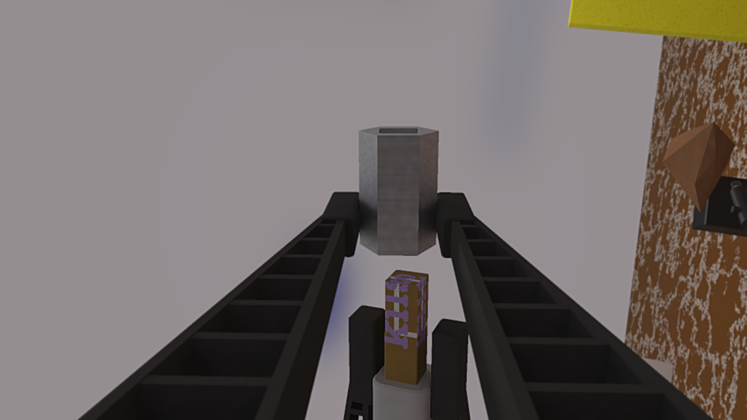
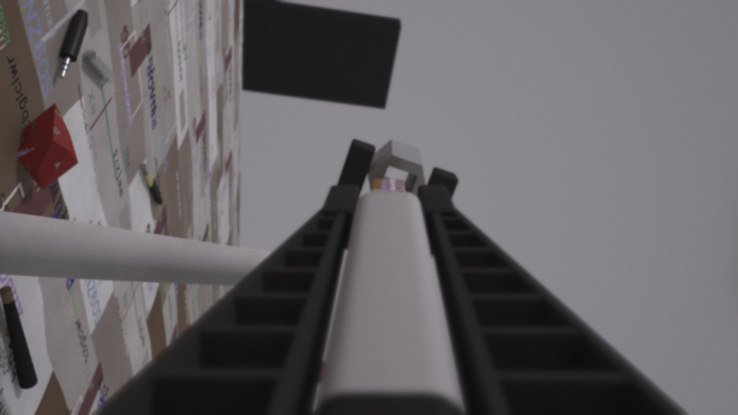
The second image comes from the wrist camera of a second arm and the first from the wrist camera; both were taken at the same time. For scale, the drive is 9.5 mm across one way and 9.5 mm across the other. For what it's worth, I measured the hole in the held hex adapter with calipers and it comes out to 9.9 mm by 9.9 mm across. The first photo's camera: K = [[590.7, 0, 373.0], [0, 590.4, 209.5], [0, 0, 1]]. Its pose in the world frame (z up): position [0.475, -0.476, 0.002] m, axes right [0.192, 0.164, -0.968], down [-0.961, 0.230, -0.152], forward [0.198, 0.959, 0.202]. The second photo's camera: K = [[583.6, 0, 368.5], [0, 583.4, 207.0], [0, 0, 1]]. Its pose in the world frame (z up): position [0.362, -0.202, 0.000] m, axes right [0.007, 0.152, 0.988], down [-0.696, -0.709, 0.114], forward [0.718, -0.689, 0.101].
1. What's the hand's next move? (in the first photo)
Twist the held hex adapter 20° clockwise, as seen from its rear end. Shift the held hex adapter 2.6 mm right and 1.7 mm closer to the camera. Then guide it straight on.
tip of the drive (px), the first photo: [407, 277]
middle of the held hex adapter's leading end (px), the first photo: [397, 245]
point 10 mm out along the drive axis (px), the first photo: [407, 242]
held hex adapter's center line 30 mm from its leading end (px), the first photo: [398, 132]
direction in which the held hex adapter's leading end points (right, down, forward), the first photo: [0.00, 0.97, 0.26]
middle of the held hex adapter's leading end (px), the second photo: [397, 185]
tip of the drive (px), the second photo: [388, 194]
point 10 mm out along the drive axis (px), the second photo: [388, 186]
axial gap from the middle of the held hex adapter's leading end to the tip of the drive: 8.6 mm
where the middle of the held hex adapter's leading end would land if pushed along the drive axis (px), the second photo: [398, 191]
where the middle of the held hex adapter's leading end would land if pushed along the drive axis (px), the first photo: [397, 275]
